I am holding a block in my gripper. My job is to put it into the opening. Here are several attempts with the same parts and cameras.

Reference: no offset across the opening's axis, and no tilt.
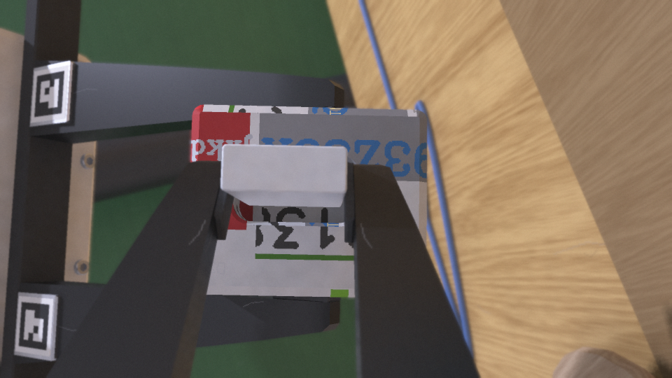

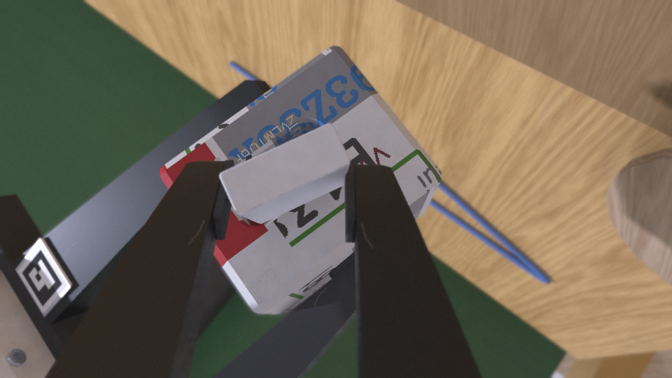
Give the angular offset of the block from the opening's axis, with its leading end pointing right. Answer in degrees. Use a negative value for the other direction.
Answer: -4

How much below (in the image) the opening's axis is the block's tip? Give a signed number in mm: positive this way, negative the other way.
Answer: 4.7

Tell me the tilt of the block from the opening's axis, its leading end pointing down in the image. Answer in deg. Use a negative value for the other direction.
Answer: -6

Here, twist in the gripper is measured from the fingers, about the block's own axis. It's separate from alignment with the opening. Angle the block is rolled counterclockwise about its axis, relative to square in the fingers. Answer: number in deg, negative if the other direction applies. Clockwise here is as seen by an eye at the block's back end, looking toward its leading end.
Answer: 26

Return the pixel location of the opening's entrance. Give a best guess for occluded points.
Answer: x=282, y=172

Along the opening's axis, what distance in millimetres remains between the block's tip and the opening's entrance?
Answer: 5.9 mm

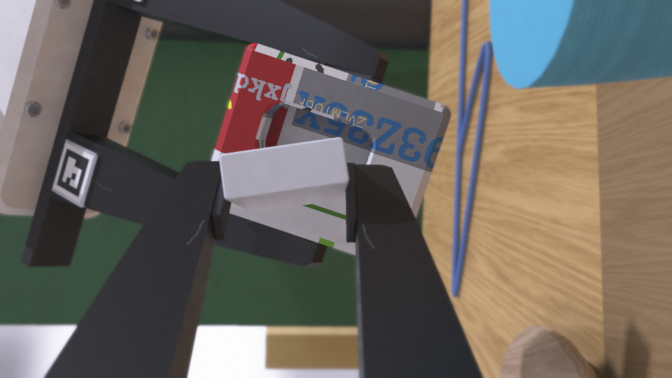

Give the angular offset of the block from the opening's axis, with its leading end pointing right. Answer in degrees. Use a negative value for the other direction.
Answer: -4

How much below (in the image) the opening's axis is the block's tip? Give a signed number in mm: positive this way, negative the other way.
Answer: 8.4

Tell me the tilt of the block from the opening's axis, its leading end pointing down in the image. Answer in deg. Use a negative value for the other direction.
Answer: 11

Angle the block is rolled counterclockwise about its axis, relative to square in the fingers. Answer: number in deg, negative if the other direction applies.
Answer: 10

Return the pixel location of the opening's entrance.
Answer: x=314, y=144

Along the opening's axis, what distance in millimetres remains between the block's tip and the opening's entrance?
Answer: Can't tell exactly when looking along the axis: probably 5 to 20 mm. A side view would settle it.

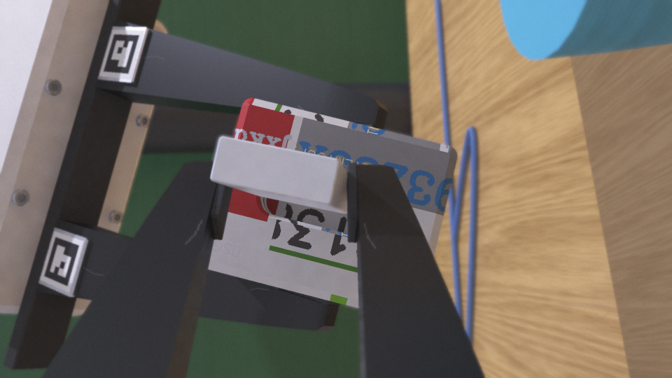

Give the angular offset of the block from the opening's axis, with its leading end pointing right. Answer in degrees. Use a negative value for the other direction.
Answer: 4

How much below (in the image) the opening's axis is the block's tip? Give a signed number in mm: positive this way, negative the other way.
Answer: -0.6

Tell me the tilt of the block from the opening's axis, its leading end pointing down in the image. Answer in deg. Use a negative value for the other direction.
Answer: 0

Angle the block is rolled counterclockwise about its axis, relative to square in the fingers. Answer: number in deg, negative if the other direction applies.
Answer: -11

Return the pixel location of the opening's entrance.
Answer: x=319, y=194

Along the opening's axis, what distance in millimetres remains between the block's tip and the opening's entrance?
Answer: Can't tell exactly when looking along the axis: probably 0 to 13 mm. A side view would settle it.

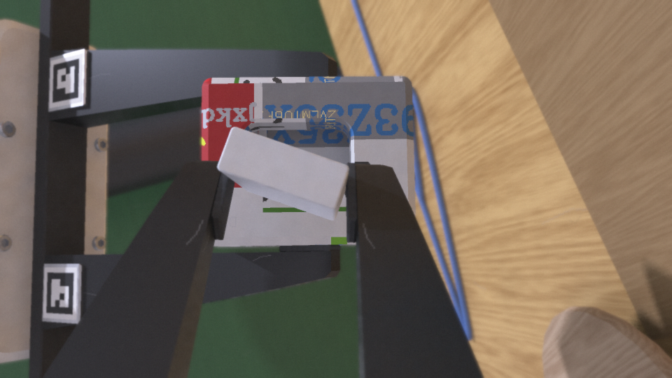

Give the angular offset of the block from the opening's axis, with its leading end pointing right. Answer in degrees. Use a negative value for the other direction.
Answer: 1

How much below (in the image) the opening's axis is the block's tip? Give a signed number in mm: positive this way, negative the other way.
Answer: 10.4

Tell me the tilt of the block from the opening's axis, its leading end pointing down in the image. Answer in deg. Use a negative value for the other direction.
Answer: 0

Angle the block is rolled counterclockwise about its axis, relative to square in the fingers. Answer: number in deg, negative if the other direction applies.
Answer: -18

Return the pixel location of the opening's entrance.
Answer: x=296, y=150

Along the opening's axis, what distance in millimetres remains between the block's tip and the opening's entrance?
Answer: Can't tell exactly when looking along the axis: probably 4 to 19 mm. A side view would settle it.

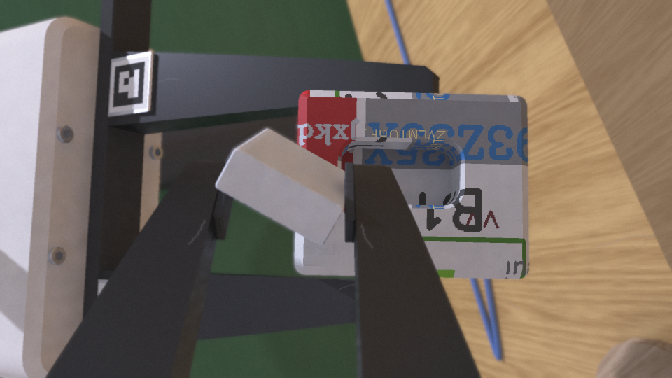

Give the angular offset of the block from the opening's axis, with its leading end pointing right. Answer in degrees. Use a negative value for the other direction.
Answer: 4

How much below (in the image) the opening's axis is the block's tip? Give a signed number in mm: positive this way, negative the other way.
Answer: -0.8

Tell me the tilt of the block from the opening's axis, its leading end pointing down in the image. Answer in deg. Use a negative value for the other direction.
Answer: -17

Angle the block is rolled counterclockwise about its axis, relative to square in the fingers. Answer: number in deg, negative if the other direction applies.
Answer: -28

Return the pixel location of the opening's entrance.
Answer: x=401, y=172

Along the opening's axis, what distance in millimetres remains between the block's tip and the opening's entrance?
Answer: Can't tell exactly when looking along the axis: probably 0 to 7 mm. A side view would settle it.

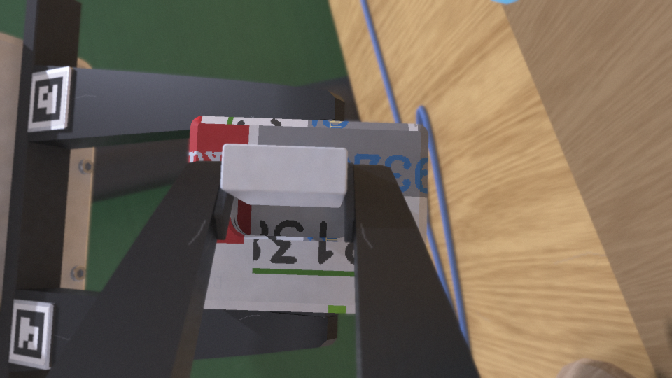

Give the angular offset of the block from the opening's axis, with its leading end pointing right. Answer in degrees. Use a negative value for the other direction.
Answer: 0

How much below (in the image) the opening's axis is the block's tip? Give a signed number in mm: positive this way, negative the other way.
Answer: -3.0

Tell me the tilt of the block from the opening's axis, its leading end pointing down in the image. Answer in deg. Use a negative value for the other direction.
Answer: 0

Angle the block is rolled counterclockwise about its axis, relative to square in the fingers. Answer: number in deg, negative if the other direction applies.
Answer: -1

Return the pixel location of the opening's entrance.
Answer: x=293, y=203

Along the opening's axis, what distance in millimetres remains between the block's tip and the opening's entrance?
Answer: Can't tell exactly when looking along the axis: probably 0 to 3 mm. A side view would settle it.
